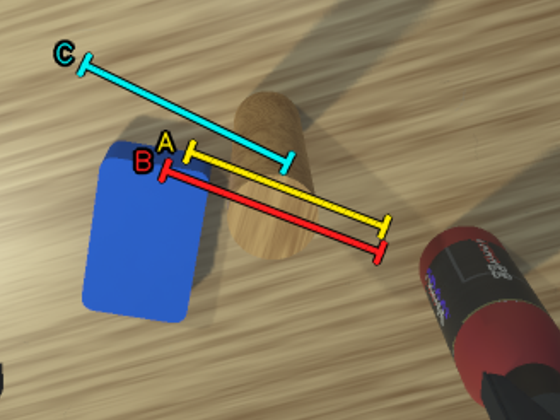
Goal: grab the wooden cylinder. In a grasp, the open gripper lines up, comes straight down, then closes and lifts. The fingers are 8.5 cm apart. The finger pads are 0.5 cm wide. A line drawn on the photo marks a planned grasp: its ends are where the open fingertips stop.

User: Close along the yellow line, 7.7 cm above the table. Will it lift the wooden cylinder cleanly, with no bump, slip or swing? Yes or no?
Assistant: Yes
